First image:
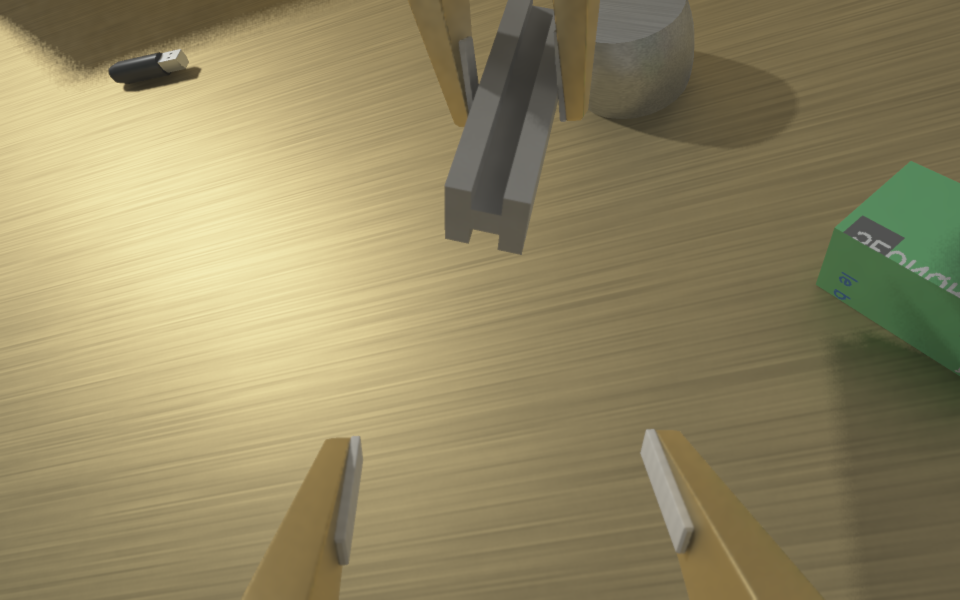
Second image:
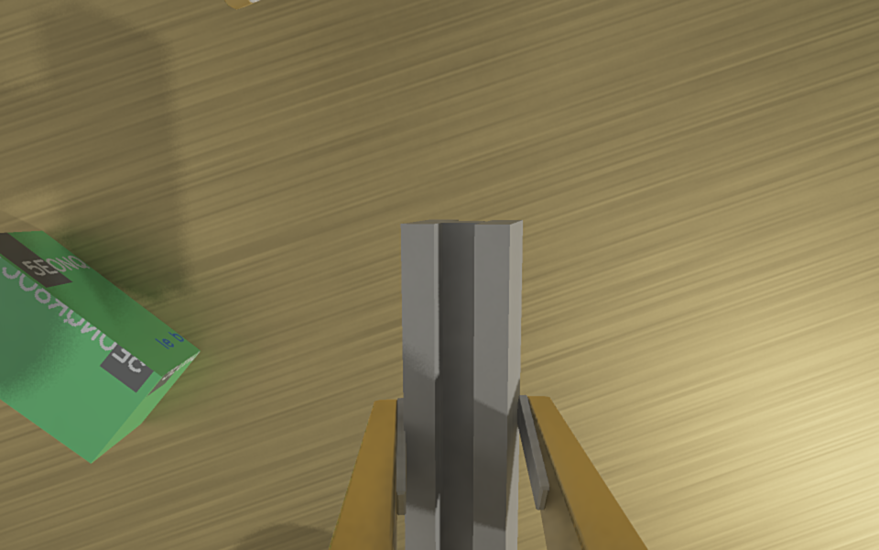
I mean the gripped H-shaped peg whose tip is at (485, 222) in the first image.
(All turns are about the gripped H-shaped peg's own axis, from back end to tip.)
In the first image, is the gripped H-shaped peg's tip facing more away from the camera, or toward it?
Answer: toward

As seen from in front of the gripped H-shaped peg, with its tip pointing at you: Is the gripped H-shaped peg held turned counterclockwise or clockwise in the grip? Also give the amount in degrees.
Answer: 18° clockwise
